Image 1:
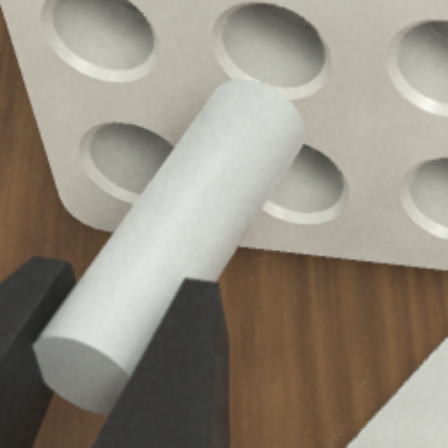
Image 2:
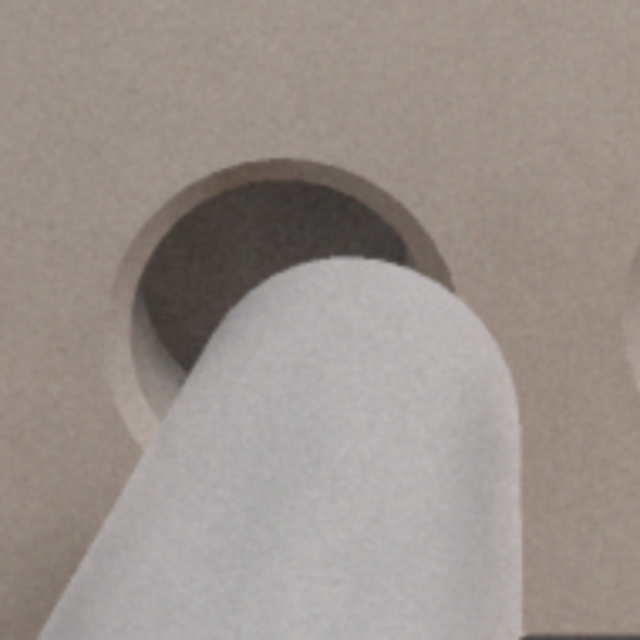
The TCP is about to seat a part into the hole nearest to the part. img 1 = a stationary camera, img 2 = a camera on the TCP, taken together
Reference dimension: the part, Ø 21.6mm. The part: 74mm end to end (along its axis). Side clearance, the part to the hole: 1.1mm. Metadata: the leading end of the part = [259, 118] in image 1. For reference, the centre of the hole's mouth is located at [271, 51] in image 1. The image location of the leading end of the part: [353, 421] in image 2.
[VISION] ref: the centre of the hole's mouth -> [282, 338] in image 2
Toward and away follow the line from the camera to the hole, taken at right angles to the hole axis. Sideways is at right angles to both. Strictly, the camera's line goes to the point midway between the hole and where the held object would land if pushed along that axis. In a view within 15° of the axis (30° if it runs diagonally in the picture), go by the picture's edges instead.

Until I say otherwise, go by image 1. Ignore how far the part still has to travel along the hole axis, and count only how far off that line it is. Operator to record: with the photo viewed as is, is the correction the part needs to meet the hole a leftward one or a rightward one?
Leftward
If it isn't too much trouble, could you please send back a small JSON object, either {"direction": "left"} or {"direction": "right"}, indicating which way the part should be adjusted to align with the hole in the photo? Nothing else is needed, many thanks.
{"direction": "left"}
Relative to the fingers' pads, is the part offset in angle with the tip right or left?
Right
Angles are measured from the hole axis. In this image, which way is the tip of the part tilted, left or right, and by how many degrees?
Right, 7 degrees
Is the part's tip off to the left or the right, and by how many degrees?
The right, 7°
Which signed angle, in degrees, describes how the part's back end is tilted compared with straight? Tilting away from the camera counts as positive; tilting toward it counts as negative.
+4°
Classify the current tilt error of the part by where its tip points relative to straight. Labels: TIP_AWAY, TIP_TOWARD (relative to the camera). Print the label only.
TIP_TOWARD
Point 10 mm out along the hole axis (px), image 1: [258, 80]
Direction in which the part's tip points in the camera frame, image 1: [0.30, -0.68, 0.67]
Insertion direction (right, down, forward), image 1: [0.15, -0.69, 0.71]
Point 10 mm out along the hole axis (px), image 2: [287, 372]
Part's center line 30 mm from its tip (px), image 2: [306, 602]
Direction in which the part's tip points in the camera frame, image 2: [0.15, -0.01, 0.99]
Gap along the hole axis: 22.2 mm
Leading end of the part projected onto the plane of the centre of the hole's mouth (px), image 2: [333, 337]
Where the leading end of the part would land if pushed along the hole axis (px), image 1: [288, 53]
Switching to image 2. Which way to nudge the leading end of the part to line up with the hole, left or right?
Left
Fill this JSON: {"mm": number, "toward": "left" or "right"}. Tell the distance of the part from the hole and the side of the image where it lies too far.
{"mm": 3.9, "toward": "right"}
